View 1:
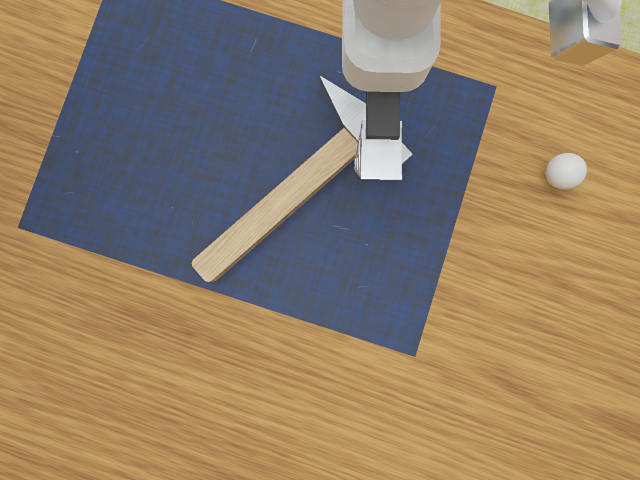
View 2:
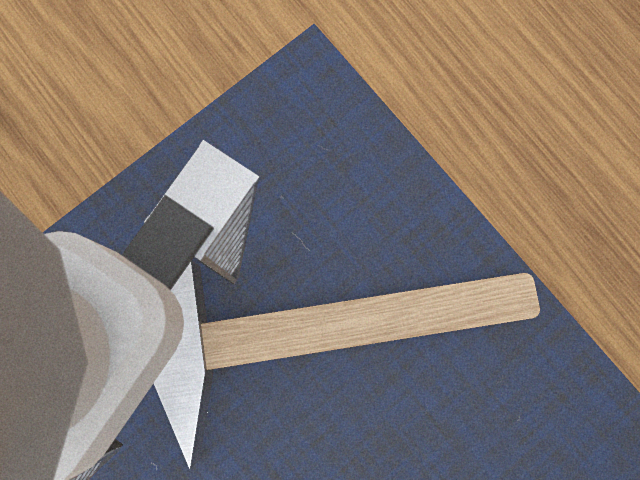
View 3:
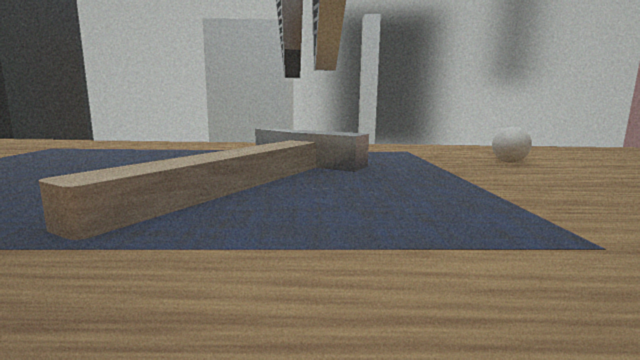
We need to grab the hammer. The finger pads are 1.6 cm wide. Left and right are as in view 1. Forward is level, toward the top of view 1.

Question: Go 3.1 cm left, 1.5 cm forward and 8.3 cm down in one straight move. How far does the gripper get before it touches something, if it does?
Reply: About 6.3 cm
